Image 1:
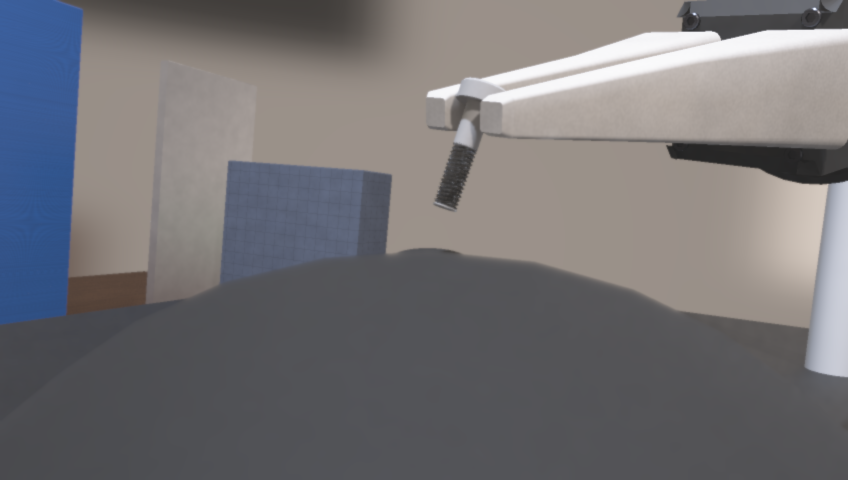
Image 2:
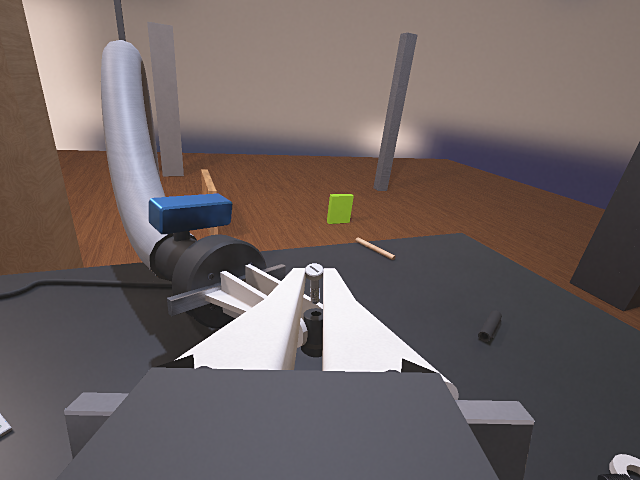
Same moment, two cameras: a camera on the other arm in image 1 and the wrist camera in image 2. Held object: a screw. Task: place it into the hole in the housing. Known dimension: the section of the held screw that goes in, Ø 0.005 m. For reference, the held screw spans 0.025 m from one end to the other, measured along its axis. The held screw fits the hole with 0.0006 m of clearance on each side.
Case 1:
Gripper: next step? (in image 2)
Swing the screw's rear end 24° away from the camera, pivoting on its leading end. Shift the screw 0.7 mm right and 3.0 mm away from the camera. Then slide it straight in.
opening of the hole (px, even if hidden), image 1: (429, 257)
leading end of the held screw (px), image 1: (444, 208)
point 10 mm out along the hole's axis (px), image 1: (430, 206)
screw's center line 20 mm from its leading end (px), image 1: (478, 109)
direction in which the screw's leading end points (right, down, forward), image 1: [-0.32, 0.95, -0.03]
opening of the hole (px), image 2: (316, 313)
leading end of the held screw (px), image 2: (314, 301)
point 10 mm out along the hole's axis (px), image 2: (316, 297)
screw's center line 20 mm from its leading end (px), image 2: (314, 275)
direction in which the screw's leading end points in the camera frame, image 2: [0.01, 0.78, 0.62]
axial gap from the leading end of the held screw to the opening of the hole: 9.3 mm
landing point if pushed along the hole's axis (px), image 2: (314, 316)
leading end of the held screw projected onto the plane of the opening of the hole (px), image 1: (443, 255)
